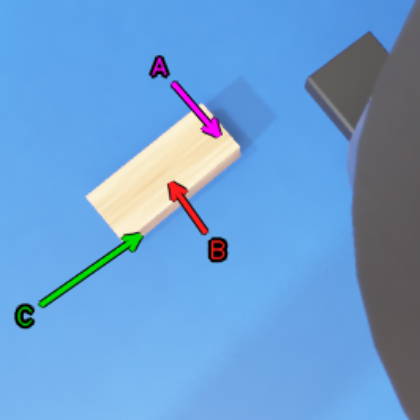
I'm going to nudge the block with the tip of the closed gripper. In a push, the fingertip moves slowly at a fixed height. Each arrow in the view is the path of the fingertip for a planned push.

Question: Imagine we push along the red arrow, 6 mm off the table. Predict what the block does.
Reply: It slides along with almost no turn.
